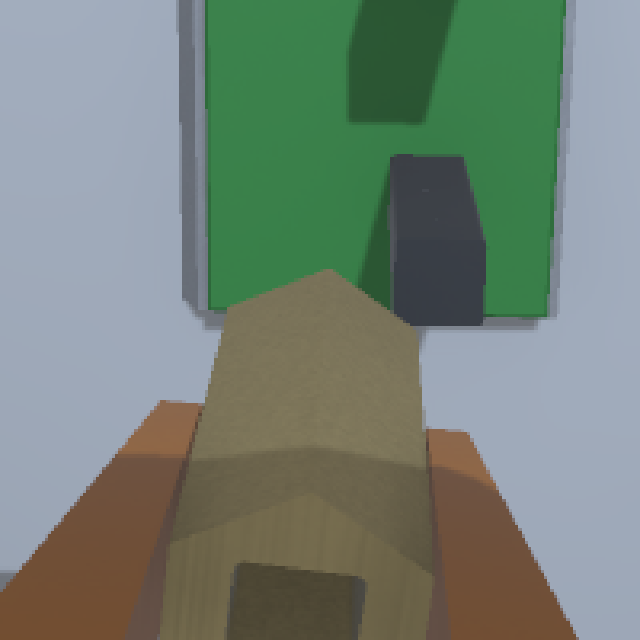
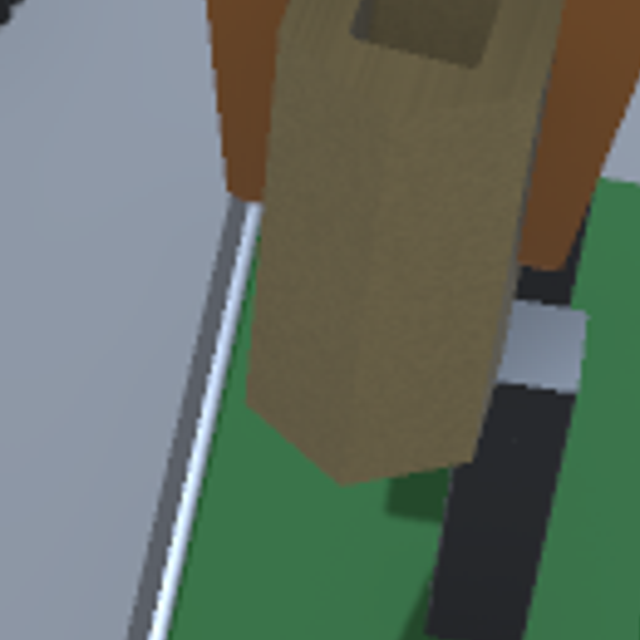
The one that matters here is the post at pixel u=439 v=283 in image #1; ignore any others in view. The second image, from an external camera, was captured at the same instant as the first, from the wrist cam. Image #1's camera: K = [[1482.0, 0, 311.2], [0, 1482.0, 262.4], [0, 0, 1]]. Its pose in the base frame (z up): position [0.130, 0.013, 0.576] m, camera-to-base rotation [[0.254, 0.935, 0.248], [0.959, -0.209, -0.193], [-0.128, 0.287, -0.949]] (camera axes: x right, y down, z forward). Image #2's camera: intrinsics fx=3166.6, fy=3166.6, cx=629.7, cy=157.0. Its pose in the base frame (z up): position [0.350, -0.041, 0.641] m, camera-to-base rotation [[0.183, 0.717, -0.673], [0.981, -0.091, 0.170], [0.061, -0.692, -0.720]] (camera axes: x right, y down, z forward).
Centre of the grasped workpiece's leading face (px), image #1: (316, 368)
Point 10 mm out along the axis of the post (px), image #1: (444, 314)
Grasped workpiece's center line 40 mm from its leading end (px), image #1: (297, 574)
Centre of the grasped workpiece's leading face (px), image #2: (375, 382)
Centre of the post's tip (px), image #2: (529, 343)
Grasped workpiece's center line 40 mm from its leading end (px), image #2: (419, 71)
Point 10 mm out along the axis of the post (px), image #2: (544, 268)
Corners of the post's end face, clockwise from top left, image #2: (482, 294), (588, 311), (578, 393), (469, 376)
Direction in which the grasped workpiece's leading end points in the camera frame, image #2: [-0.15, 0.64, 0.75]
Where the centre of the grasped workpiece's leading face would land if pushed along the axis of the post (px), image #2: (372, 398)
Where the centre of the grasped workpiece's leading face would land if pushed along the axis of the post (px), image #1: (317, 360)
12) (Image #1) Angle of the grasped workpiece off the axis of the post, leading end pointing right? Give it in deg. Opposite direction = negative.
0
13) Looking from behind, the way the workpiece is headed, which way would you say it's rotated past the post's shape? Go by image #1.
Clockwise.
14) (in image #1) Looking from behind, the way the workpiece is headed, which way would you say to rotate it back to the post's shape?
Counterclockwise.
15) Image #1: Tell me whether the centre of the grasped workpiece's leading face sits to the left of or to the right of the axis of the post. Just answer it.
Left
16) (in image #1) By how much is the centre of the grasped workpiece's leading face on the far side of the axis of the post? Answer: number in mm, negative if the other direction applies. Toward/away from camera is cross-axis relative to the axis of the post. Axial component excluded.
8.5
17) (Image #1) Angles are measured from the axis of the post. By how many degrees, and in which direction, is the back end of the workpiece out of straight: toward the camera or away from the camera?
3°, away from the camera
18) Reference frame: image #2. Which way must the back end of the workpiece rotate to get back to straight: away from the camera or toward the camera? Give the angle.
Away from the camera, 3°
